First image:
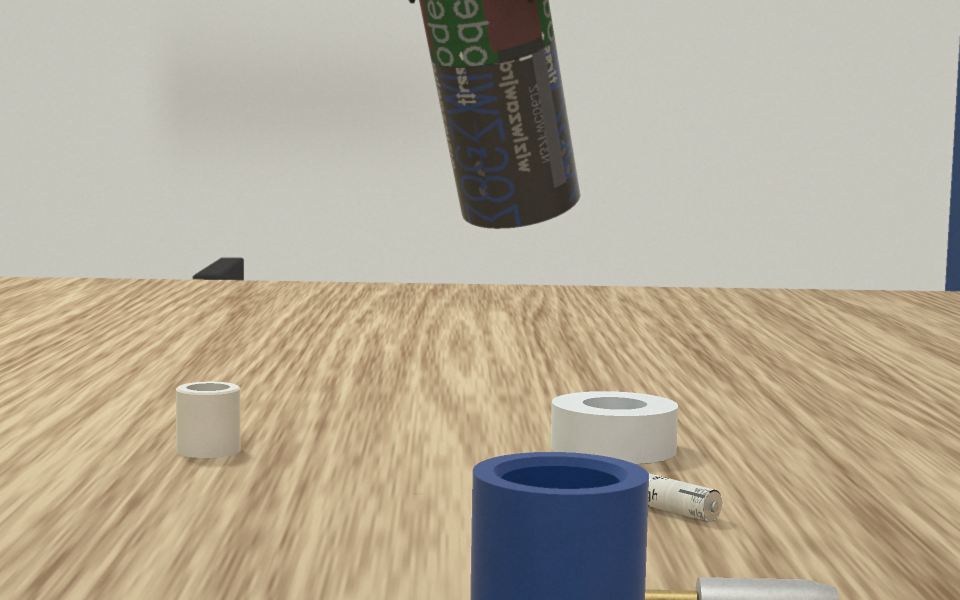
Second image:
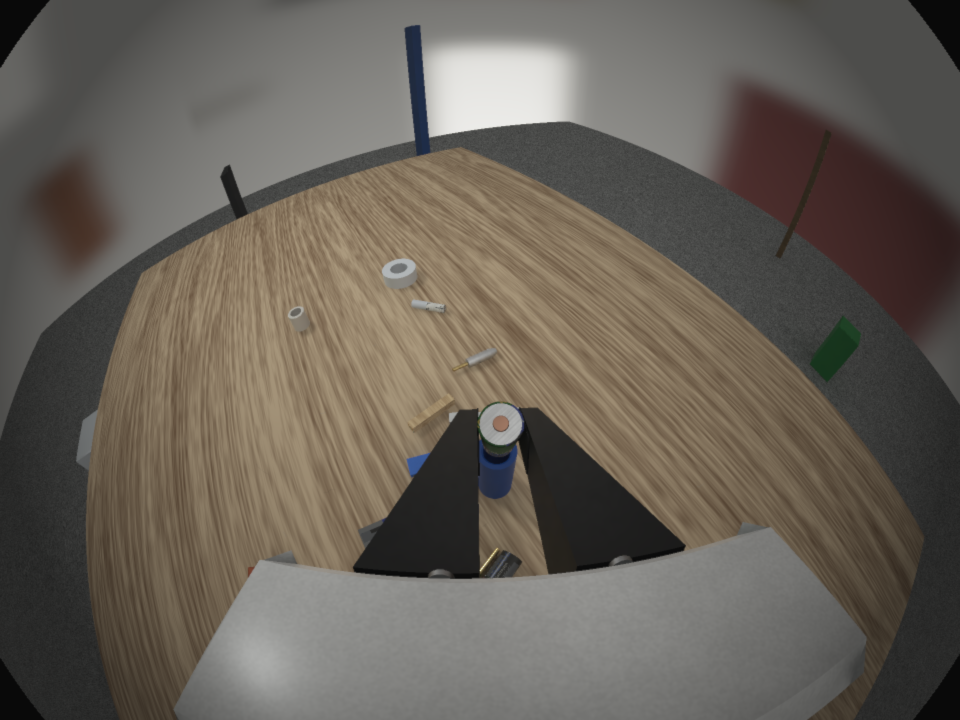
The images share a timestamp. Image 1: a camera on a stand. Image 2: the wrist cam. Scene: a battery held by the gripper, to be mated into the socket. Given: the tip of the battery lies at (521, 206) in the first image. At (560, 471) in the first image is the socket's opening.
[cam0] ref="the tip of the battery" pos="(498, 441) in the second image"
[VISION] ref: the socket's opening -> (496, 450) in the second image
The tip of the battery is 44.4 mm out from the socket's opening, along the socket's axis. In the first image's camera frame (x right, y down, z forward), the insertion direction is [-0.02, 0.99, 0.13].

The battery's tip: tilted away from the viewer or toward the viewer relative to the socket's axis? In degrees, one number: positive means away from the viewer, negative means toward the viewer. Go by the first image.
17.8

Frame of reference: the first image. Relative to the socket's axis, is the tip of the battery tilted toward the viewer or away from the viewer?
away

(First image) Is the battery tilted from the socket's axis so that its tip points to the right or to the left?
right

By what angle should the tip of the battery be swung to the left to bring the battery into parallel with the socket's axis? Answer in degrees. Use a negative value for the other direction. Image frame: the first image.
10.5

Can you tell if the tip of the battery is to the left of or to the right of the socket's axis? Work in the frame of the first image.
left

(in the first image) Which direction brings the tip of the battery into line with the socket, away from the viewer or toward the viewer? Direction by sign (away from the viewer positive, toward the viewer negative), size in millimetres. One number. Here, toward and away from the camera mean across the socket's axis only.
13

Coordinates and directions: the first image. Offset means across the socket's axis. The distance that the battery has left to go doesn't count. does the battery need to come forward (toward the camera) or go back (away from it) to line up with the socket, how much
back, 13 mm

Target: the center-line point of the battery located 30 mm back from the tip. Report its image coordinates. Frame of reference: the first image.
(486, 14)

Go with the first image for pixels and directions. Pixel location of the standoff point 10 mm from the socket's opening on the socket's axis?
(562, 412)

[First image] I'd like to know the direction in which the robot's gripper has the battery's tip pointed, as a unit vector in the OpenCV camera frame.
[0.18, 0.89, 0.41]

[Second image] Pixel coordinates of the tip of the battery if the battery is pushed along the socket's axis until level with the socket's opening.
(496, 470)

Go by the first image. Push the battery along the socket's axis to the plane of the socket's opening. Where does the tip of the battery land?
(515, 490)
